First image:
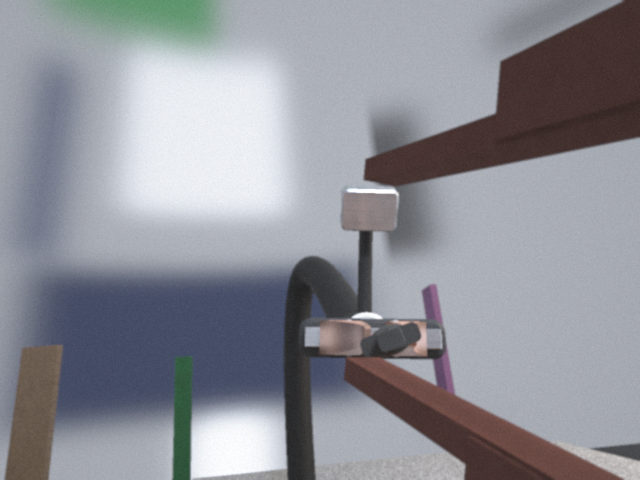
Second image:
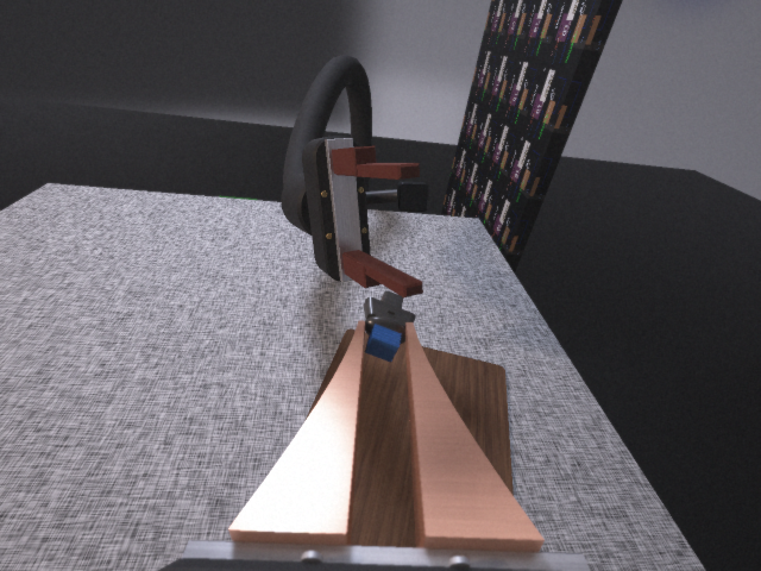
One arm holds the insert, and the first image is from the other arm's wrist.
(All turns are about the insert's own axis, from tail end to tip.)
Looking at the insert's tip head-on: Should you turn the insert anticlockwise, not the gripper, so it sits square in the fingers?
no
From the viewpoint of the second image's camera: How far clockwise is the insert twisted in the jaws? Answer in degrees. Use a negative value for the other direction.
+19
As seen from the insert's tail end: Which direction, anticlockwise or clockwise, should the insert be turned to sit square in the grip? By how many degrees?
anticlockwise, 19°
